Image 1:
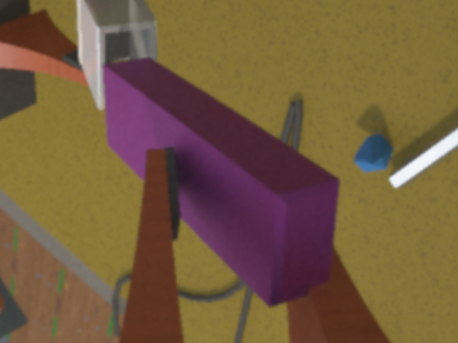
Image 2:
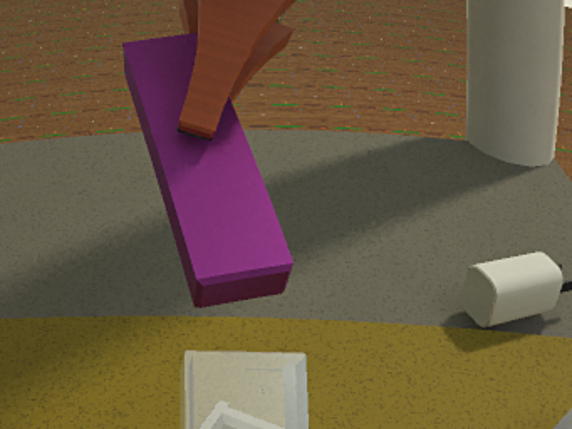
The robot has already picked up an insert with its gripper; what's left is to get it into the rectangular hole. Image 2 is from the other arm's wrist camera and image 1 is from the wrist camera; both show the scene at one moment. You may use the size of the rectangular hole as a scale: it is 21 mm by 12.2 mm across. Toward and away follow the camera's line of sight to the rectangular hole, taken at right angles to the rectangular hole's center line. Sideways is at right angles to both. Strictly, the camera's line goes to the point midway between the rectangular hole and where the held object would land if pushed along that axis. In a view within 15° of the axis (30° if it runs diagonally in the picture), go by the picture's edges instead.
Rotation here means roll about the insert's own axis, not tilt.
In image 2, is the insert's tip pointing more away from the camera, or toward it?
toward

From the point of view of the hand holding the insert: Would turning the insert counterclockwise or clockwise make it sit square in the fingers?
clockwise

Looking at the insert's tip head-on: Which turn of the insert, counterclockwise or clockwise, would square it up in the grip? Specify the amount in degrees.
counterclockwise, 2.0°
